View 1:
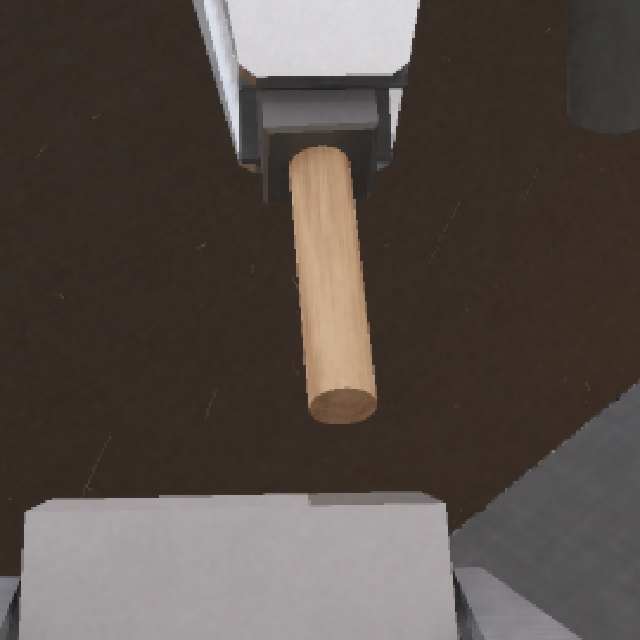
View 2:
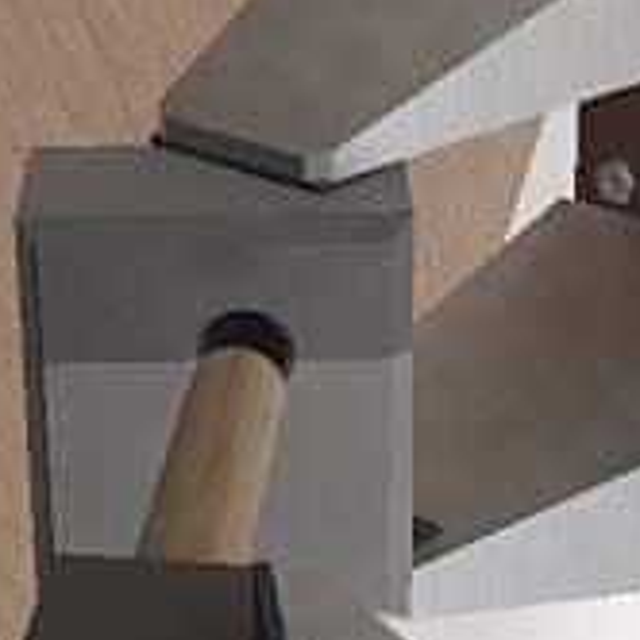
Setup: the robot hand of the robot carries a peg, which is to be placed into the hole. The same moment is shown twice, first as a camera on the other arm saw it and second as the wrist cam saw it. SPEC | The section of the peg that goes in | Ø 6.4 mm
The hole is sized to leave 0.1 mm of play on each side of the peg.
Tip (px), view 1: (342, 406)
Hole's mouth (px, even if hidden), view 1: (308, 538)
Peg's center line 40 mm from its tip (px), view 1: (312, 100)
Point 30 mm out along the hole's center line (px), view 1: (295, 252)
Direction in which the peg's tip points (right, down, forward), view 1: [0.03, 0.82, -0.57]
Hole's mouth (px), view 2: (241, 355)
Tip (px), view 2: (237, 390)
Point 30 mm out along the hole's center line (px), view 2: (240, 572)
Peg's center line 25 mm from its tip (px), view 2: (181, 594)
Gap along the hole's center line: 13 mm
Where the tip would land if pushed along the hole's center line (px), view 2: (238, 308)
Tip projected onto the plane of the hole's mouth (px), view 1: (351, 538)
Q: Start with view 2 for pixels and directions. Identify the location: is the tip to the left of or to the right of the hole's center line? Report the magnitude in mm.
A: 0 mm
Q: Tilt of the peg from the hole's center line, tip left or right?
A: Right
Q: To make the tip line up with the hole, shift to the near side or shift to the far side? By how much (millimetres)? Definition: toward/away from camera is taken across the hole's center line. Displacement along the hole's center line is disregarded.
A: Far side, 4 mm
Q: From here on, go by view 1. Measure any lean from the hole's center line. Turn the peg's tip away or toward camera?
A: away
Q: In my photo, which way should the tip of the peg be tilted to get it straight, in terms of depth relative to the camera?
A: Away from the camera
